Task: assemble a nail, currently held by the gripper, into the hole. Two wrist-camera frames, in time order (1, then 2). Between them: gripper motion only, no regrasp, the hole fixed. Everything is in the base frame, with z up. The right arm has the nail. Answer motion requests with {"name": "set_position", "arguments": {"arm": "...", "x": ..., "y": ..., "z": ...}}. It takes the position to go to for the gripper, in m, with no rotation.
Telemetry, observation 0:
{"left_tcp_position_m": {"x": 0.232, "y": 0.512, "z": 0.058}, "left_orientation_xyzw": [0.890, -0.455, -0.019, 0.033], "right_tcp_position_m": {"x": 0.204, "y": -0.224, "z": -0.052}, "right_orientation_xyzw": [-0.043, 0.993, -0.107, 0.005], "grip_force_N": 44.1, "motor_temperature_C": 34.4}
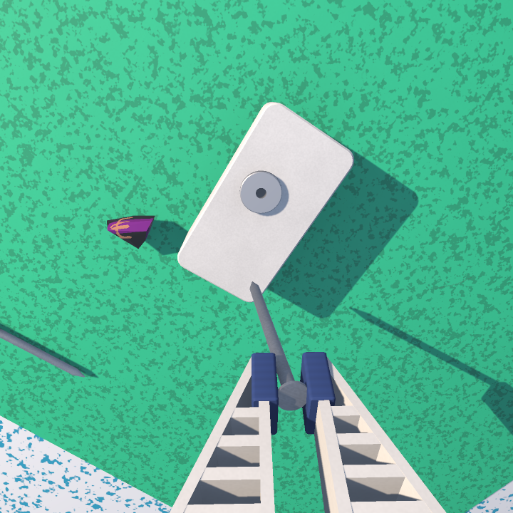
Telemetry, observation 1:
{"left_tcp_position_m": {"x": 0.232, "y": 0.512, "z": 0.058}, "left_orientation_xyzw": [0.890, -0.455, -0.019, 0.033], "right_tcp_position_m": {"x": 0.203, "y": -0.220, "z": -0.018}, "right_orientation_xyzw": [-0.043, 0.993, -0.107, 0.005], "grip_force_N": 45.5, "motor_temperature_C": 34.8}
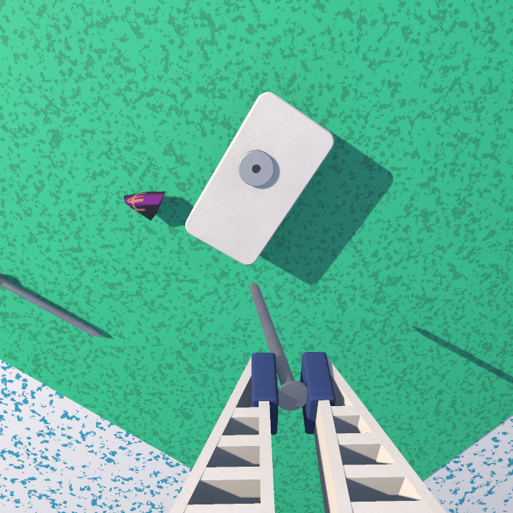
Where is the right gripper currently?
{"x": 0.203, "y": -0.220, "z": -0.018}
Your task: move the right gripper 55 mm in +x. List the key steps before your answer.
Now at {"x": 0.203, "y": -0.220, "z": -0.018}
Move by {"x": 0.055, "y": 0.000, "z": 0.000}
x: 0.203 + 0.055 = 0.258
y: -0.220 + 0.000 = -0.220
z: -0.018 + 0.000 = -0.018
Answer: {"name": "set_position", "arguments": {"arm": "right", "x": 0.258, "y": -0.220, "z": -0.018}}
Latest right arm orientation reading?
[-0.043, 0.993, -0.107, 0.005]
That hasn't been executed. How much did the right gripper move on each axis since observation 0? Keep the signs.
{"x": -0.001, "y": 0.004, "z": 0.034}
